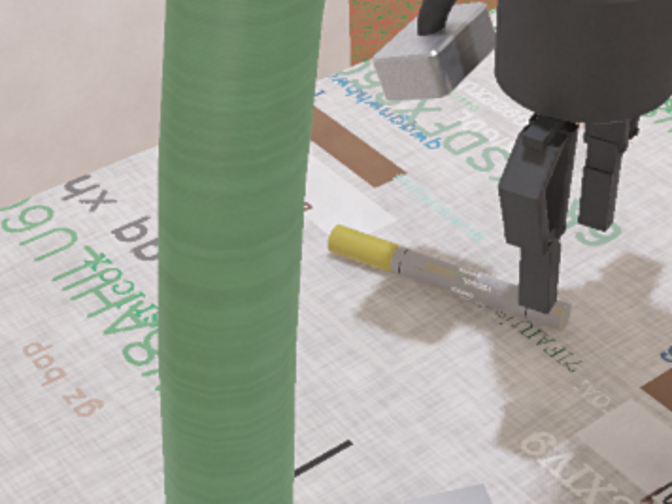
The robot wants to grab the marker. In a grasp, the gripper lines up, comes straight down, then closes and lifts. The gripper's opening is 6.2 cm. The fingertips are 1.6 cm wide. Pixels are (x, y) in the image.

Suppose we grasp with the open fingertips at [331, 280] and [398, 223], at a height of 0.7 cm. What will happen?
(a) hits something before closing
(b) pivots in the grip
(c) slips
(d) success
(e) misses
d
